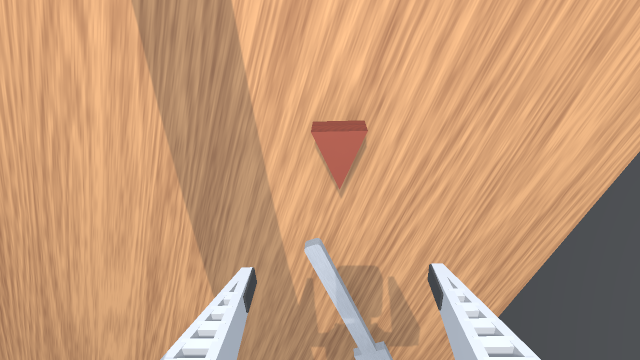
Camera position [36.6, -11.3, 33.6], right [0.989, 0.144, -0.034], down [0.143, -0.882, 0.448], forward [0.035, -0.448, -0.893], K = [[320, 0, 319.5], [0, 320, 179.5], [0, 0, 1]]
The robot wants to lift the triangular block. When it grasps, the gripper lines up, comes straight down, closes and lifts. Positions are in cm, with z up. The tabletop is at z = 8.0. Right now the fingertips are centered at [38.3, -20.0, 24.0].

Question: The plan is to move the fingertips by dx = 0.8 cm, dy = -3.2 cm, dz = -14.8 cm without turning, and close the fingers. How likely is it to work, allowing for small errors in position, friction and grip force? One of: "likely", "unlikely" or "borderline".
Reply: likely
